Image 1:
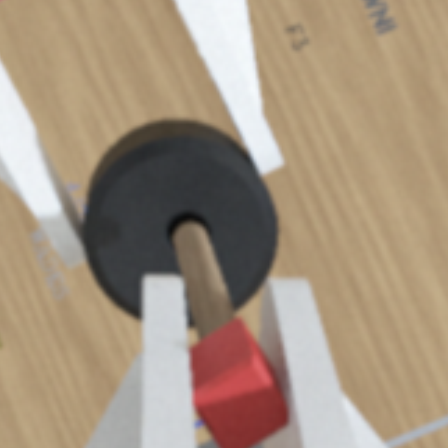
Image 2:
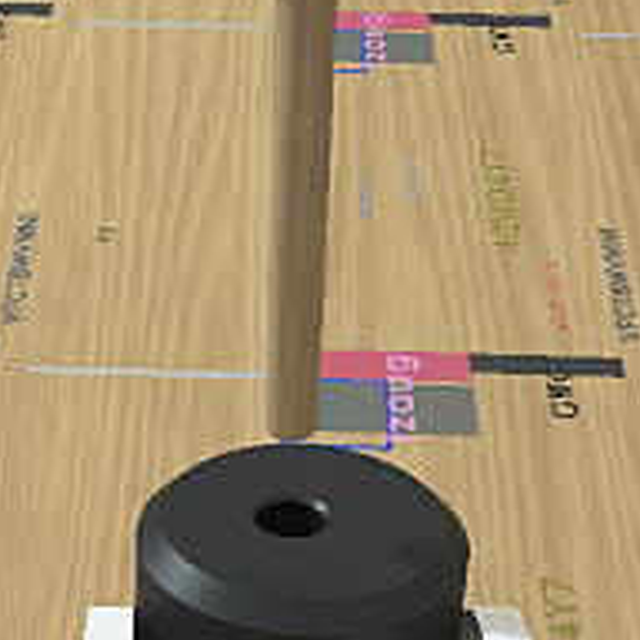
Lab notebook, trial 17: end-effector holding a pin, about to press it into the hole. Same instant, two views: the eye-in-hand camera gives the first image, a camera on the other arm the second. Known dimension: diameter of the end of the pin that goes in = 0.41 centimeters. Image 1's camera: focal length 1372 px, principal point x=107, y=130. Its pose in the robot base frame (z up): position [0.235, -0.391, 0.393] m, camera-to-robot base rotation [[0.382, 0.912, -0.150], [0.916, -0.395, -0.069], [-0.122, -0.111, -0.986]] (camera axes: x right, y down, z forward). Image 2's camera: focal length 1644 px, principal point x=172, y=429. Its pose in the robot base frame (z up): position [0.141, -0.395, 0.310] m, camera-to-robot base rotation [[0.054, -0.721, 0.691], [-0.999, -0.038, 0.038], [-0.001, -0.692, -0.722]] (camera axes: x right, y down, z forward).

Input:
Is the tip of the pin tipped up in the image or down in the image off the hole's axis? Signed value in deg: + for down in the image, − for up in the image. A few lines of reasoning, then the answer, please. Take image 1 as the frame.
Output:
Tip at x=190, y=237
50 mm back along its center line: x=228, y=364
If it were straight, that would be at x=217, y=366
The difference has a component of 1.7 px up in the image
At about 10.93 px/mm, that's 1.7 / 10.93 = 0.2 mm
Its tail end leans asin(0.2 / 50) = 0° that way
Answer: 0
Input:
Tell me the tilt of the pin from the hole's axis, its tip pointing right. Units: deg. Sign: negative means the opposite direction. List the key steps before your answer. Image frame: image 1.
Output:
Tip at x=190, y=237
50 mm back along its center line: x=228, y=364
If it were straight, that would be at x=217, y=366
The difference has a component of 10.2 px right
At about 11.29 px/mm, that's 10.2 / 11.29 = 0.9 mm
Its tail end leans asin(0.9 / 50) = 1° that way, so its tip points left
Answer: -1
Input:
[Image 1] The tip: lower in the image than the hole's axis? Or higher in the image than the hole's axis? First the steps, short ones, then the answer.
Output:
Tip at x=190, y=237, hole at x=187, y=233
Gap along the axis ≈ 8.2 mm
Pushed straight in, it lands at x=187, y=223
Its miss has a component of 10.3 px up in the image
Scale that way ≈ 7.53 px/mm
Offset = 10.3 / 7.53 = 1.4 mm
Answer: higher
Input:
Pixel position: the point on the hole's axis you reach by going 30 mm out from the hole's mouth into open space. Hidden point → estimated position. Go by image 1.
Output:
x=200, y=295
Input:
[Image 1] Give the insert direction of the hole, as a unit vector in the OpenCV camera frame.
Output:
[0.01, -0.15, 0.99]
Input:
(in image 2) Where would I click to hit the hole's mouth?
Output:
x=291, y=515
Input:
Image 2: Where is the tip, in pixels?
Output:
x=290, y=433
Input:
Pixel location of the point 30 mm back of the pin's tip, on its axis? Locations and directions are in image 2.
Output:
x=304, y=36
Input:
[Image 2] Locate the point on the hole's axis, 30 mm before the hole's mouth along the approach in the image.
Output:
x=313, y=149
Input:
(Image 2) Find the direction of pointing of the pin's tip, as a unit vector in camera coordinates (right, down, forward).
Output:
[0.00, 0.87, 0.49]
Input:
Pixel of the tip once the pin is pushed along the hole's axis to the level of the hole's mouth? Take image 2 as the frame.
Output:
x=285, y=524
